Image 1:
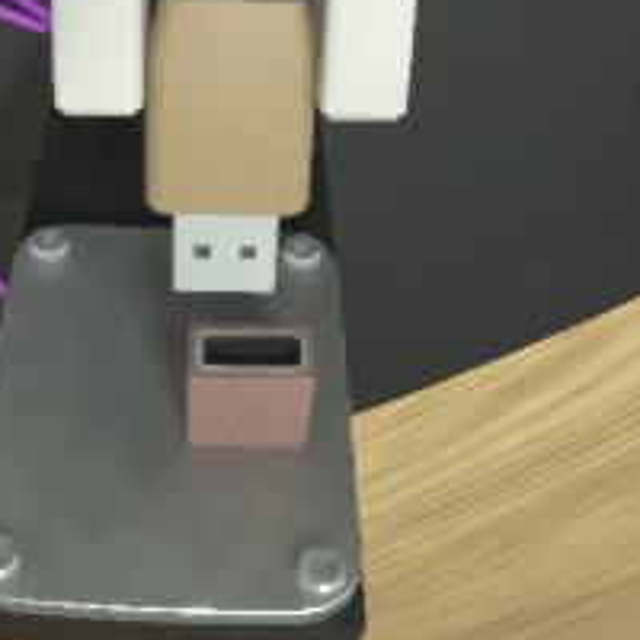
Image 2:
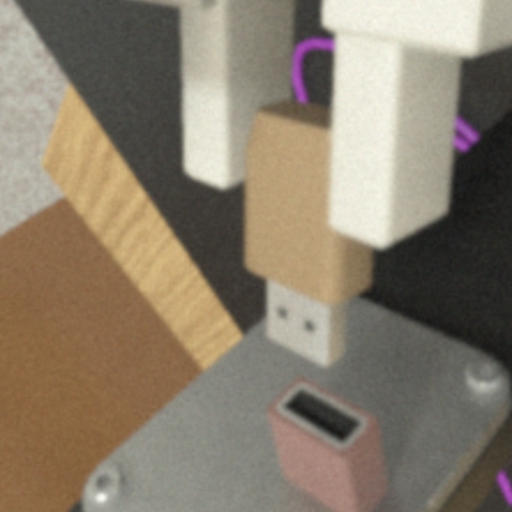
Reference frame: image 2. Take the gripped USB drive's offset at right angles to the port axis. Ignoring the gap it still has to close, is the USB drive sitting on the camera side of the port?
No

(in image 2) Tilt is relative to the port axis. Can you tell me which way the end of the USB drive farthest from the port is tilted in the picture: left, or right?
Right

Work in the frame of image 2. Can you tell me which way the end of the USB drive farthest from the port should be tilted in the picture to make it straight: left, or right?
Left

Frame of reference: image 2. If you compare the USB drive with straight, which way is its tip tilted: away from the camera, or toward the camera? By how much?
Toward the camera, 10 degrees

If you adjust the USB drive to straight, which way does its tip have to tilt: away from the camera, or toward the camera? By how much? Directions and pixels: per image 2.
Away from the camera, 10 degrees
